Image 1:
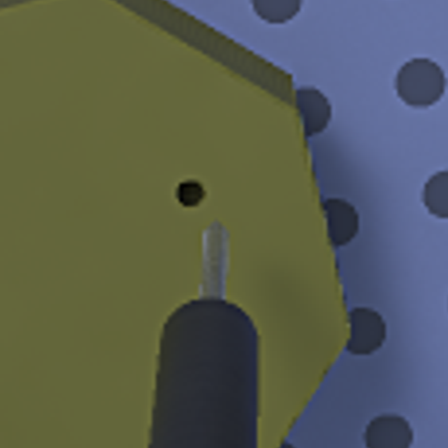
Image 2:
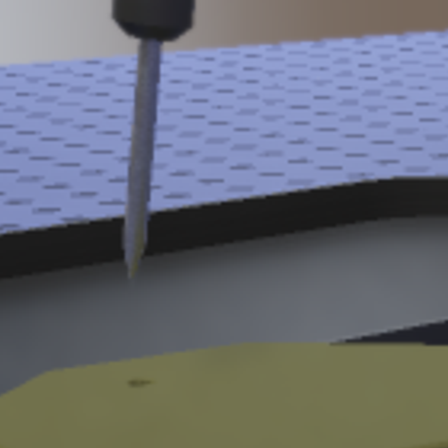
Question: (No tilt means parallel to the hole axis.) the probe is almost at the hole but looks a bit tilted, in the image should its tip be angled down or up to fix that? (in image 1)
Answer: its tip should be angled down.
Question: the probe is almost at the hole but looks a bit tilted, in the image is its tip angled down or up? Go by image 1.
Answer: its tip is angled up.
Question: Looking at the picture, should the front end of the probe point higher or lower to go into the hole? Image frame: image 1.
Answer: lower
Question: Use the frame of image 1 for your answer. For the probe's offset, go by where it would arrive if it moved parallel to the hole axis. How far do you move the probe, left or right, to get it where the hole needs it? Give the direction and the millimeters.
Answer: 3.2 mm left
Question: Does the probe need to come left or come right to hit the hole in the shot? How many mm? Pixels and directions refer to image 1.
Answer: Left, 3.2 mm
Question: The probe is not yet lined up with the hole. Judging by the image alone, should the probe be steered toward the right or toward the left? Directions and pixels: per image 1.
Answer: Toward the left
